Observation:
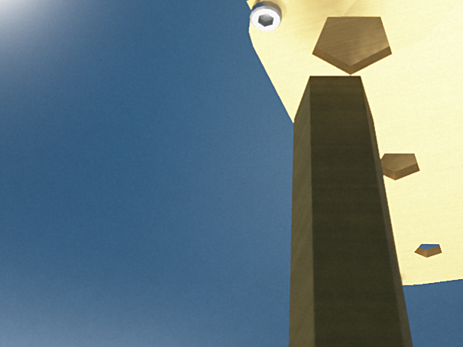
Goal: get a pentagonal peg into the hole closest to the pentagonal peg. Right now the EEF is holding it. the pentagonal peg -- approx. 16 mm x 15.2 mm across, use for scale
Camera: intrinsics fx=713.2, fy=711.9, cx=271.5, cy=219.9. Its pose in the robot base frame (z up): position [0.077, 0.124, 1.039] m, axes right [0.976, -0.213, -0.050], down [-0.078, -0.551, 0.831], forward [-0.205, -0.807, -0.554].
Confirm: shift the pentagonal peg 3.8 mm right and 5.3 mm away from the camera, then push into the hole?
Not yet. That move goes the wrong way. Swing the pentagonal peg's tail end 2.5 deg left and 20.6 deg away from the camera, pivoting on its tip. Shift the pentagonal peg 3.8 mm right and 5.3 mm towards the camera. Then slide it straight in.
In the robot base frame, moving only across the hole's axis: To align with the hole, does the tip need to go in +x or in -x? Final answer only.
+x
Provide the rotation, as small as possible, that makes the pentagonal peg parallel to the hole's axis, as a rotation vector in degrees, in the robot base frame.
[20, -5, 0]
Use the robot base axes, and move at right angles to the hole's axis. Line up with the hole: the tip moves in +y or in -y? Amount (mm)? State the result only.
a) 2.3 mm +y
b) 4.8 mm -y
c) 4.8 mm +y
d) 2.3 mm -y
c
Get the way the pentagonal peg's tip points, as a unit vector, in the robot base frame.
[-0.09, -0.34, -0.94]
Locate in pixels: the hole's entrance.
(352, 44)
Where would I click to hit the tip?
(333, 107)
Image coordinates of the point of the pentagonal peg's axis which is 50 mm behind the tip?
(346, 267)
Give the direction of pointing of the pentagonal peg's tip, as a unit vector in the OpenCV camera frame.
[0.04, -0.58, 0.81]
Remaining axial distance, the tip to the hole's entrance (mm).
12.1 mm
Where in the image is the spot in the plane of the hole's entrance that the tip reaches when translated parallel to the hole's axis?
(334, 64)
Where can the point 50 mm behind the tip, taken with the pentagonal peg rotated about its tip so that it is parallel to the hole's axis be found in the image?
(333, 340)
